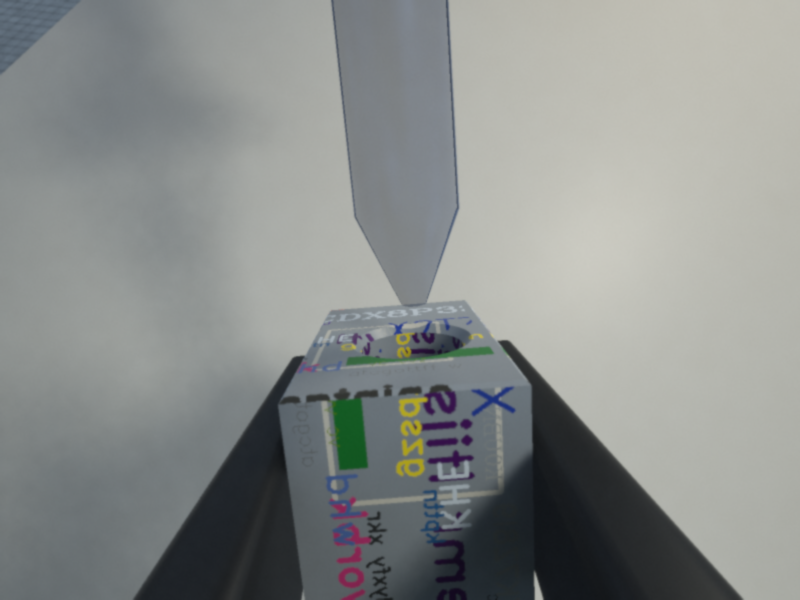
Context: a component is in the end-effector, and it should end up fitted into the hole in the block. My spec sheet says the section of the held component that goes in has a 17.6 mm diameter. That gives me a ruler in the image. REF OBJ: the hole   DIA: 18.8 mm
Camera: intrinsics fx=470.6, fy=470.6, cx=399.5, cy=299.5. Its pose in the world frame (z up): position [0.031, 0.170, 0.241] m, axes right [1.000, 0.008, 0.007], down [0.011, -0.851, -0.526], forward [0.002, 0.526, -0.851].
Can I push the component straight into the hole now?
Not yet. Swing the component's rear end 2.5 degrees away from the camera, pivoting on its leading end. Move the component 1 mm left and 2 mm away from the camera. Then guide it straight in.
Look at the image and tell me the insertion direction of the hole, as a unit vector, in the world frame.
[0.08, -0.72, -0.69]
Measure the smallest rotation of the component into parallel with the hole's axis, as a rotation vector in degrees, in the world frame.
[-2, 0, -1]
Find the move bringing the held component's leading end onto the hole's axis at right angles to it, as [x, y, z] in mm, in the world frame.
[-0.8, 1.2, -1.4]
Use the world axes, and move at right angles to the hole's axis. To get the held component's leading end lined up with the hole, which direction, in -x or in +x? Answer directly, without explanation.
-x
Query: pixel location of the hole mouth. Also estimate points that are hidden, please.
[411, 338]
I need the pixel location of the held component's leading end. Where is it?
[413, 303]
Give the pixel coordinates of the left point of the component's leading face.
[401, 304]
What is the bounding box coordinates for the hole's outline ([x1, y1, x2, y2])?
[360, 325, 463, 355]
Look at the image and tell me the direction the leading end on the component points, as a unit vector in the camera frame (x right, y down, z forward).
[0.08, 0.97, 0.25]
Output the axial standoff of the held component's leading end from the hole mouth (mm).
7 mm
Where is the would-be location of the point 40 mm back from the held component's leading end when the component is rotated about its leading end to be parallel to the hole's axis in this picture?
[396, 57]
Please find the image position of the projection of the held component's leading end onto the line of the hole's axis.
[409, 301]
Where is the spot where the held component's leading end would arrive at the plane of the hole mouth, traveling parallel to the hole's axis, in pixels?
[416, 341]
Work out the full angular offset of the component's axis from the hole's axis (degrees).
2.6 degrees
